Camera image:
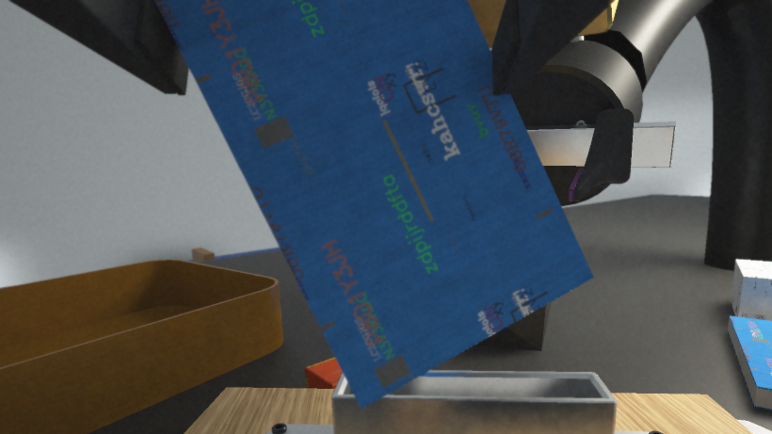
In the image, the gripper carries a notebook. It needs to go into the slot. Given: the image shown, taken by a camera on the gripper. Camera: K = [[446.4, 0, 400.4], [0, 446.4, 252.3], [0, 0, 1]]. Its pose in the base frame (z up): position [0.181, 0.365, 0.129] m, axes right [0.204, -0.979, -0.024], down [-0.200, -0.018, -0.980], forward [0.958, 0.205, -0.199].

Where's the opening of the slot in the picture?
[468, 383]

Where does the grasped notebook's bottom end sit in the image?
[476, 336]

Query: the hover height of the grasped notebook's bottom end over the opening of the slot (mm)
18.0

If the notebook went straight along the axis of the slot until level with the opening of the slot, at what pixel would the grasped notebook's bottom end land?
[476, 393]

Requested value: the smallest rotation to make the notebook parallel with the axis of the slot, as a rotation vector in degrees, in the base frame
[25, -2, 0]

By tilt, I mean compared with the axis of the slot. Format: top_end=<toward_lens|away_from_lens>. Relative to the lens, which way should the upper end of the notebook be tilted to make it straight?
top_end=toward_lens

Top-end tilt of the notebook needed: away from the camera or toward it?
The top end needs tilting 3° toward the camera.

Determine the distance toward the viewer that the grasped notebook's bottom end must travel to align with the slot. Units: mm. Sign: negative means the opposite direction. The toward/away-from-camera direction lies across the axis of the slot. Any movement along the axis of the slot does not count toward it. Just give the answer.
-5.7

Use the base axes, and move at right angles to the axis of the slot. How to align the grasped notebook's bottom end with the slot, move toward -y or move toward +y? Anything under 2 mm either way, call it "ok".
+y

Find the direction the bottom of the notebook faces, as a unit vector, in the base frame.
[-0.03, -0.43, -0.90]

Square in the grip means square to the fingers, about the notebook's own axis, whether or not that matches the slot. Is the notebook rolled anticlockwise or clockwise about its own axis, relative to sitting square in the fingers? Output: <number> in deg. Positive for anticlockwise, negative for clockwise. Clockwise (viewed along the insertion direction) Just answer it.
13

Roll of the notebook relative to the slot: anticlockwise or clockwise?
anticlockwise

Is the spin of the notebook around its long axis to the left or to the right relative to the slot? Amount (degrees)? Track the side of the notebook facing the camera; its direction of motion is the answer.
19 deg right

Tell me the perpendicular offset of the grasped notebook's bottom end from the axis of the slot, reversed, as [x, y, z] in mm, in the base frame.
[5.6, 2.5, 0.0]
